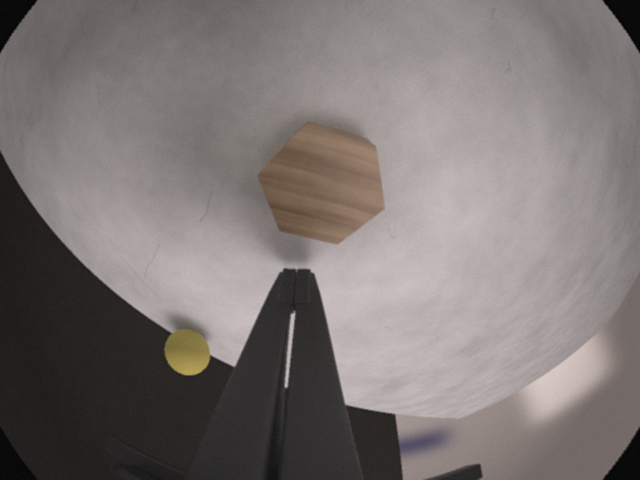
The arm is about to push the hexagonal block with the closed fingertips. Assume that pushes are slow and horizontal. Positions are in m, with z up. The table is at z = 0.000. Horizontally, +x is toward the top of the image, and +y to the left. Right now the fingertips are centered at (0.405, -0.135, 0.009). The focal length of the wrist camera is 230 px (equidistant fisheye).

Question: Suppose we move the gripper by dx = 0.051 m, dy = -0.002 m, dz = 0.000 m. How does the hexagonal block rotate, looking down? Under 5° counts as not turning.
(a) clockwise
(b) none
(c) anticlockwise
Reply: a
